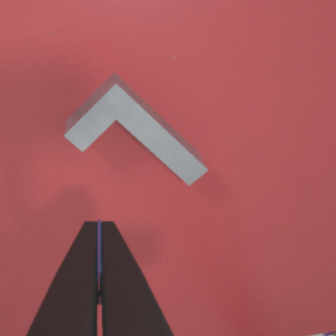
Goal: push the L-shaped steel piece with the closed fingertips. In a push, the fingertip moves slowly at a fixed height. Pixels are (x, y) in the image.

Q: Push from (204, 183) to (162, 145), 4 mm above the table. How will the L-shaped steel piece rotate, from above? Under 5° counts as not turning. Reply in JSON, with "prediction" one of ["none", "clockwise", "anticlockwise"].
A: {"prediction": "none"}
